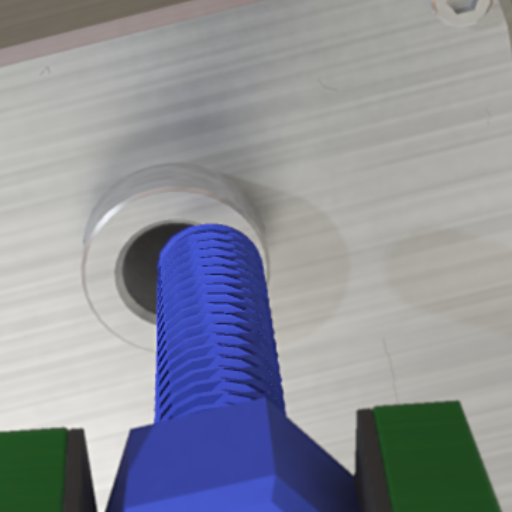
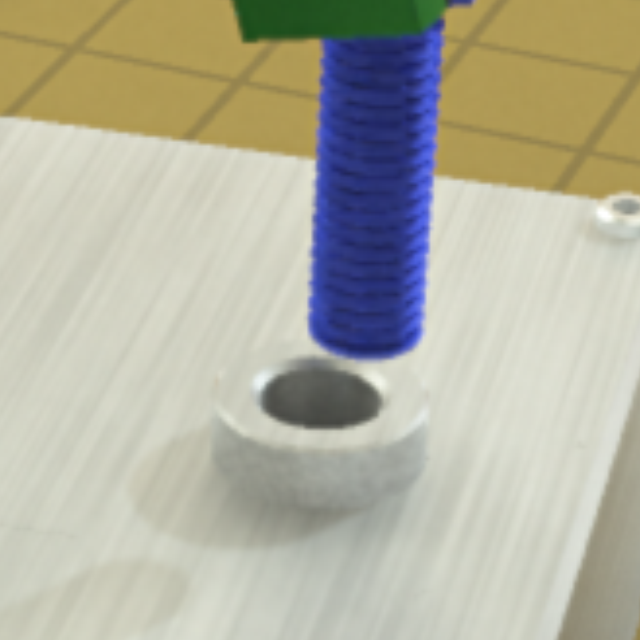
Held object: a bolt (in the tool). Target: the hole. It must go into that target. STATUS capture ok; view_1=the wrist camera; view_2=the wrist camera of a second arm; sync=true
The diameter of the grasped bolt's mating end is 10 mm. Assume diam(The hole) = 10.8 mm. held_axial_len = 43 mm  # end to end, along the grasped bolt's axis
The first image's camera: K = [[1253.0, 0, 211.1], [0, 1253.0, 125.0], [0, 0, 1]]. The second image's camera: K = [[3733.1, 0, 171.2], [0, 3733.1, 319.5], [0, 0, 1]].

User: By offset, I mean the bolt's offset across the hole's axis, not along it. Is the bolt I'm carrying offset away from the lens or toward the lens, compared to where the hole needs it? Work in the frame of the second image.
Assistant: It's offset toward the lens.
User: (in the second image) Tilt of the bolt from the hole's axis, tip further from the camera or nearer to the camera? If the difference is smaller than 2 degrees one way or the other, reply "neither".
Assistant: neither
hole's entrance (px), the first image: (176, 274)
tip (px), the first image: (210, 269)
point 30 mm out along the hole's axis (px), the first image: (184, 459)
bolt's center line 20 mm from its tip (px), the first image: (218, 392)
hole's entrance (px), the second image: (320, 392)
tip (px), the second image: (364, 334)
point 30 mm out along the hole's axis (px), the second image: (333, 84)
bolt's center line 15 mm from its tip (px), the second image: (374, 176)
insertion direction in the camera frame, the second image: [-0.02, 0.86, 0.51]
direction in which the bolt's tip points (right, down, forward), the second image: [-0.03, 0.87, 0.50]
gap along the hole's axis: 9.1 mm
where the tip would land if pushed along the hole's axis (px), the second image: (360, 424)
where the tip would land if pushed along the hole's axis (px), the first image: (206, 225)
